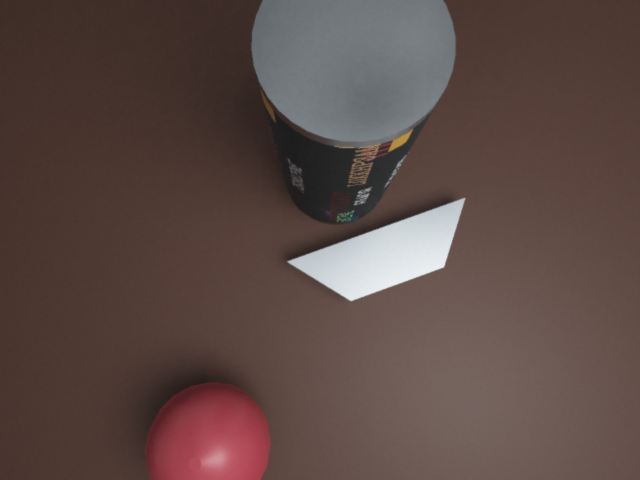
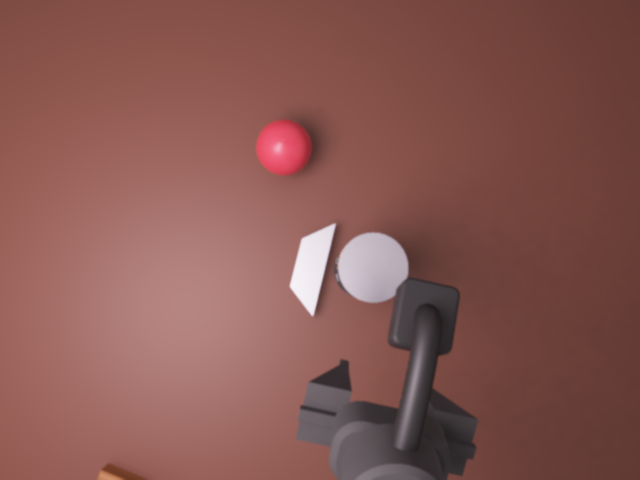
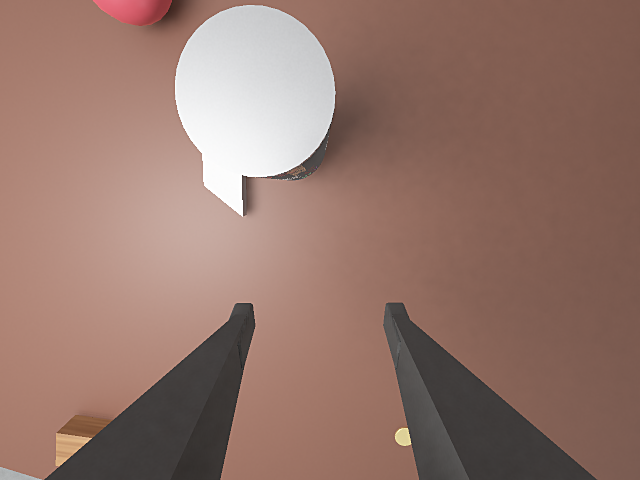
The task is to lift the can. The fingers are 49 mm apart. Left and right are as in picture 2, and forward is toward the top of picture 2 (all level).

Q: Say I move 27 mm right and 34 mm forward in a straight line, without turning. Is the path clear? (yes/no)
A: yes
